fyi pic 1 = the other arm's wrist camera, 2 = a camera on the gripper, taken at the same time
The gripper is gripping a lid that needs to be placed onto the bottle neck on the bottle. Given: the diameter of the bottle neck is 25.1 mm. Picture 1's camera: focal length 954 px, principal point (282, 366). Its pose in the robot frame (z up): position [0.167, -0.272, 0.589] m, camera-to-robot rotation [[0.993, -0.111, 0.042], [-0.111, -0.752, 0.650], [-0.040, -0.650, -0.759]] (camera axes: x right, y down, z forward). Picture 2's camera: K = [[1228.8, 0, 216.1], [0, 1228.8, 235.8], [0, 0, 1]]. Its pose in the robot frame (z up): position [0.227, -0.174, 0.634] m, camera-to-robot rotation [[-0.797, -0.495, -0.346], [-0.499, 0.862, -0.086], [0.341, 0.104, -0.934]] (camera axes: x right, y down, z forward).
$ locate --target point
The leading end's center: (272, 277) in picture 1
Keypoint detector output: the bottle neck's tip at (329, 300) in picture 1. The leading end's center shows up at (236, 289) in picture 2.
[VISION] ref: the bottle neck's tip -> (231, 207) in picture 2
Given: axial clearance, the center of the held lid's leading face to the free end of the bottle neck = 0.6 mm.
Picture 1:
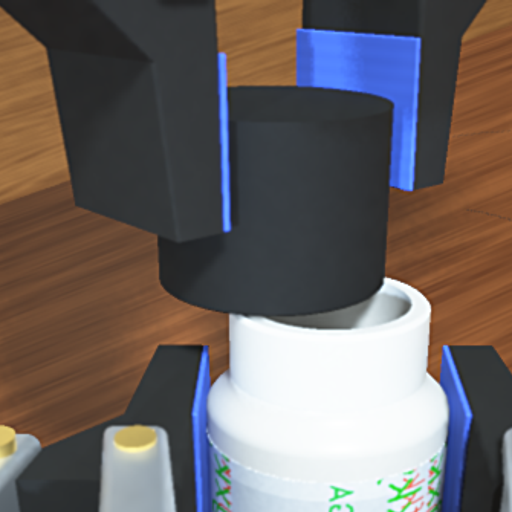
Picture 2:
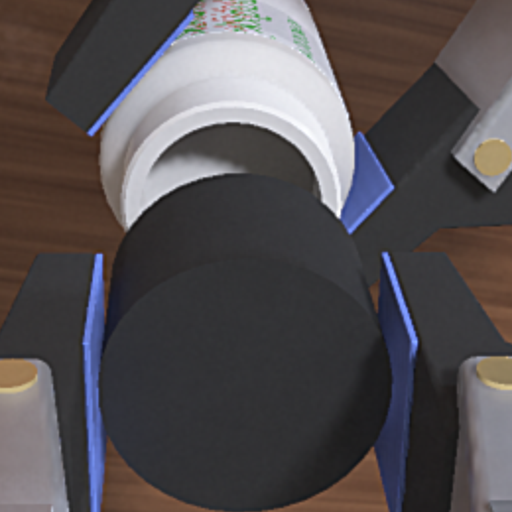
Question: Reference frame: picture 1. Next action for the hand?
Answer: Shift the lid 7 mm right and 7 mm closer to the camera. Then push it straight on.
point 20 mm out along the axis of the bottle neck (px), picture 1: (333, 138)
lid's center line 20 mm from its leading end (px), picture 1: (272, 122)
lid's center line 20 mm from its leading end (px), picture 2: (244, 378)
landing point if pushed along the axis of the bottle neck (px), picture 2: (236, 287)
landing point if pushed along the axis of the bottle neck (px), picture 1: (272, 281)
